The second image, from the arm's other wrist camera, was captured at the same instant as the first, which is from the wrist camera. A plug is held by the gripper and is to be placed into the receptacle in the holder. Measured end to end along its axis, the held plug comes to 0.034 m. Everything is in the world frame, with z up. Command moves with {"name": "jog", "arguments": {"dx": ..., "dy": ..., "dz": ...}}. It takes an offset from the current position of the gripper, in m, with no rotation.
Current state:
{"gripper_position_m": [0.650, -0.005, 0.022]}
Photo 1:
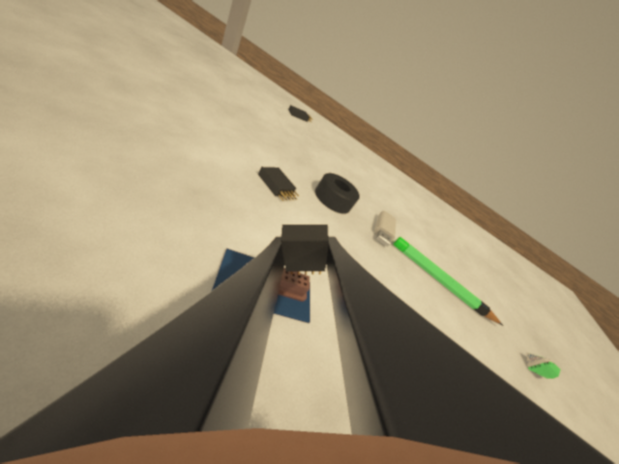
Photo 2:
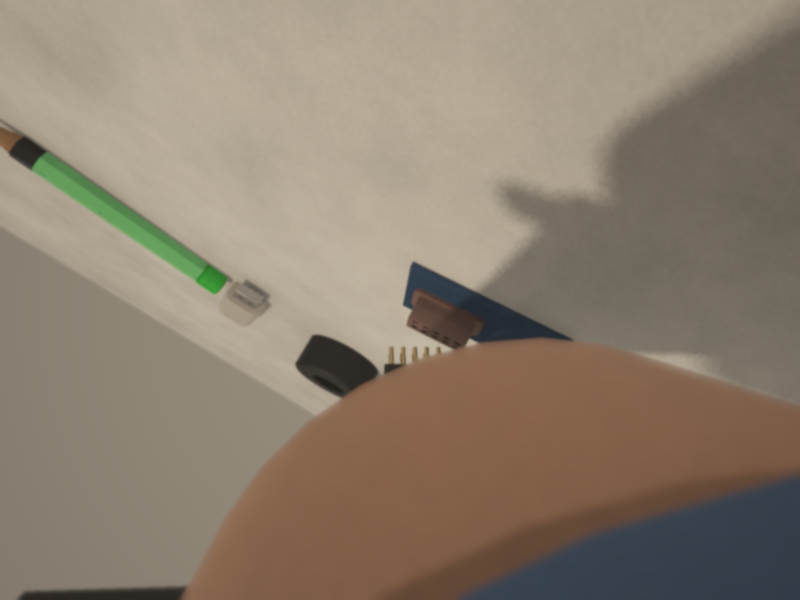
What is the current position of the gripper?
[0.650, -0.005, 0.022]
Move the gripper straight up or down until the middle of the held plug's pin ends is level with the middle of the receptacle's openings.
{"name": "jog", "arguments": {"dx": 0.000, "dy": 0.000, "dz": -0.007}}
